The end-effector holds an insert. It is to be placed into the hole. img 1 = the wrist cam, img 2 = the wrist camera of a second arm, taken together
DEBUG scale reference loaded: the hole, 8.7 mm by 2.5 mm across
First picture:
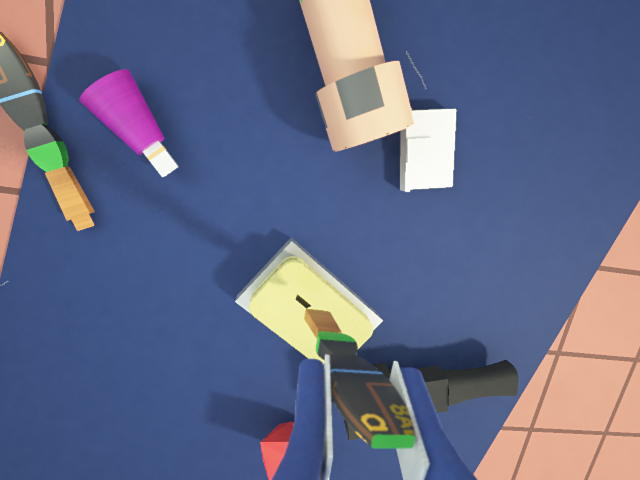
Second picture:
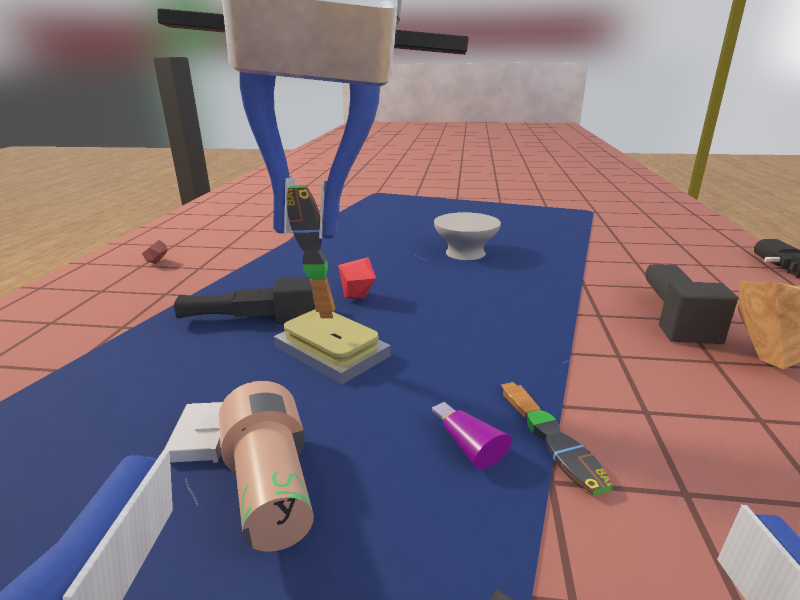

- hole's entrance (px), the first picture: (302, 302)
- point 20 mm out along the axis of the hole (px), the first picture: (305, 324)

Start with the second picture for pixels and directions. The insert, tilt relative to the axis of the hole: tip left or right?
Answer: right

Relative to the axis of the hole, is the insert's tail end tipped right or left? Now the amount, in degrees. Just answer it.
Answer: left, 7°
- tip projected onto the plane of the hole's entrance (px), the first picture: (312, 298)

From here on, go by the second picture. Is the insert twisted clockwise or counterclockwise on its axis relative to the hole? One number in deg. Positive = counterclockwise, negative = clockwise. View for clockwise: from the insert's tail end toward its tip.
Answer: 32

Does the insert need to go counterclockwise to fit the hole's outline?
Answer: No
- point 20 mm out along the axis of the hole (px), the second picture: (334, 303)
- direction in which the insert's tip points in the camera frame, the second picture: [0.11, 0.83, 0.54]
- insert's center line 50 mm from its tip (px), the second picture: (308, 234)

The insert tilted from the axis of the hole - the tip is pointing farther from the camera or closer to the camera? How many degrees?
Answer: farther, 7°

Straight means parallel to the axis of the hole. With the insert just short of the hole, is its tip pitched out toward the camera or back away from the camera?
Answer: Back away from the camera
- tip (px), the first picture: (314, 311)
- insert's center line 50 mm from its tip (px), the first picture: (353, 374)

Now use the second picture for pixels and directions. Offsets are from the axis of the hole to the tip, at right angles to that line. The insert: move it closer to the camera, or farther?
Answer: Farther
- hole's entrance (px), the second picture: (336, 336)
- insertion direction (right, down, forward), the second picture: [0.01, 0.90, 0.43]
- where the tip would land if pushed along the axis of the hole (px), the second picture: (329, 337)
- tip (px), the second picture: (327, 317)
